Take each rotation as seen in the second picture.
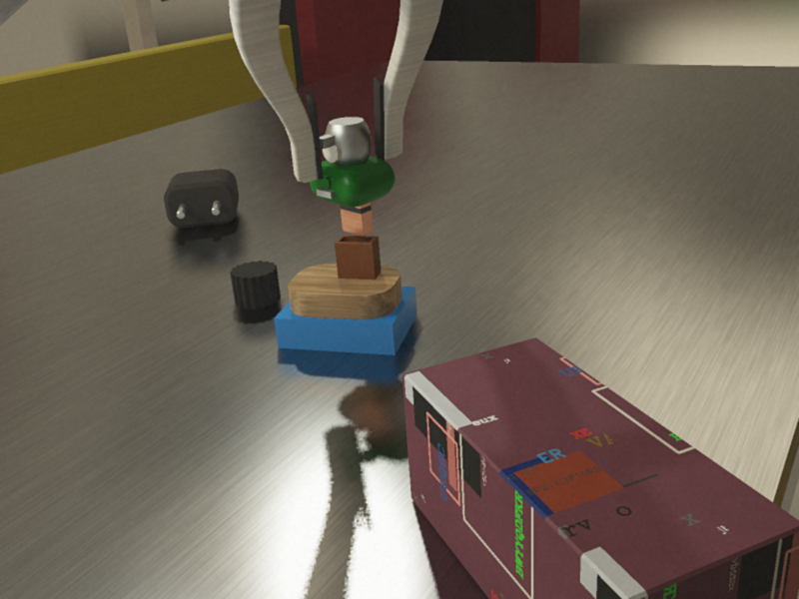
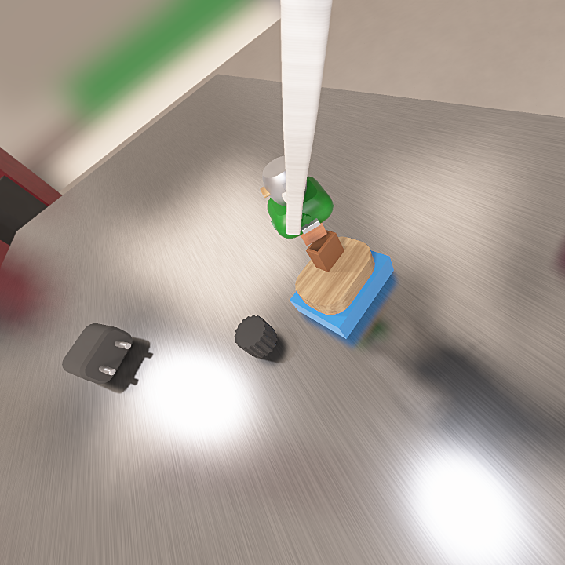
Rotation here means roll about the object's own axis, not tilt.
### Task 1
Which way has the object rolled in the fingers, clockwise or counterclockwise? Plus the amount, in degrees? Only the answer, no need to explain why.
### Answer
Counterclockwise, 24.8 degrees
